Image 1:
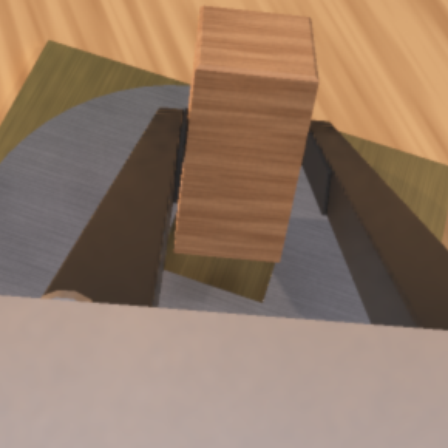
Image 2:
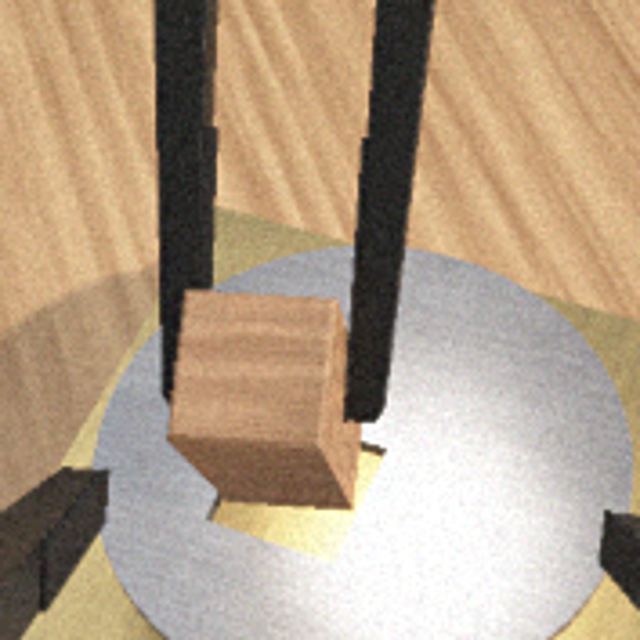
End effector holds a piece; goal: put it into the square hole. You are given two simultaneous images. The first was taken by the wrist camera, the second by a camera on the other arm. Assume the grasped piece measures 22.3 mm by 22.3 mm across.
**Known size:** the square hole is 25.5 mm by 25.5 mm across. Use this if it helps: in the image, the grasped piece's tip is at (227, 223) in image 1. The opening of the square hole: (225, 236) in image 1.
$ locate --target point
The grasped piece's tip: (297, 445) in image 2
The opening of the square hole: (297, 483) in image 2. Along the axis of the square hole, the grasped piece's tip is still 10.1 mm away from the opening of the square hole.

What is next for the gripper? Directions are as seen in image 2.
Tilt the piece's back end 6 deg to the right and 19 deg away from the viewer, pivoting on its leading end. Roll it 15 deg clockwise, as seen from its back end. Move the piece 1.6 mm toward the viewer. Then push it straight in.

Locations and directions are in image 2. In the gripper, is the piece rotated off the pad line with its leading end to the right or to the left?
Right
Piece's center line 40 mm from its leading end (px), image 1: (251, 73)
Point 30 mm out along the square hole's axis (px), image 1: (238, 171)
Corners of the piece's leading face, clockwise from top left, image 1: (182, 187), (272, 195), (275, 262), (177, 253)
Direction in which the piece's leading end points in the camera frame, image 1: [-0.11, 0.80, 0.59]
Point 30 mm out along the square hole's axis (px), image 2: (283, 387)
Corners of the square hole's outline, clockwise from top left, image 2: (261, 409), (388, 448), (336, 563), (204, 519)
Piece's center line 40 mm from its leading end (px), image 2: (260, 382)
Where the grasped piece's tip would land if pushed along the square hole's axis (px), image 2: (301, 475)
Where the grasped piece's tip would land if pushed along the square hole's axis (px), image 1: (223, 242)

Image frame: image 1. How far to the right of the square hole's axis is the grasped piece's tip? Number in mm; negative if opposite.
-0.2
